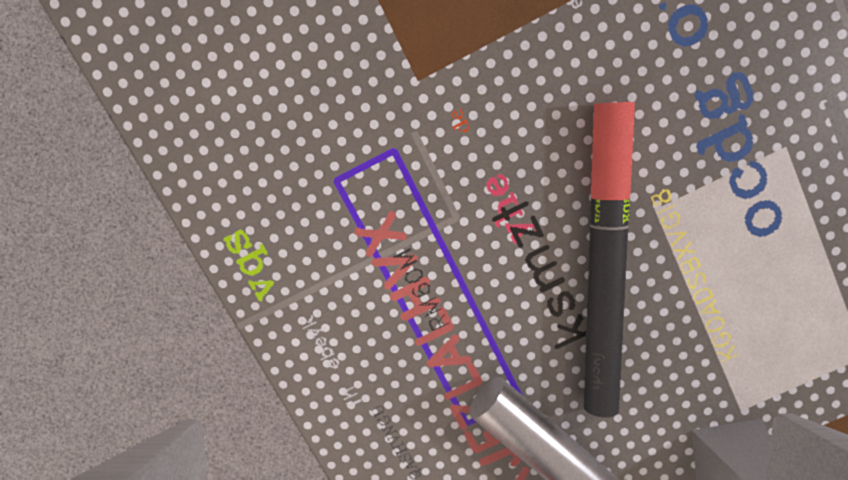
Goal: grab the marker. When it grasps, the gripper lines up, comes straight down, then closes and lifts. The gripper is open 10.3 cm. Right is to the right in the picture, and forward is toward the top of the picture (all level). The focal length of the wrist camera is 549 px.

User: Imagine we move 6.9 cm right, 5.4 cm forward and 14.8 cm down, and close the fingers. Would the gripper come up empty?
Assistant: No

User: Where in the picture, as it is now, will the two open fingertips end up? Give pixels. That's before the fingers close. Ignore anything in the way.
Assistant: (494, 141) and (735, 138)

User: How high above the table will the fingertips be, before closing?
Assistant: 0.7 cm
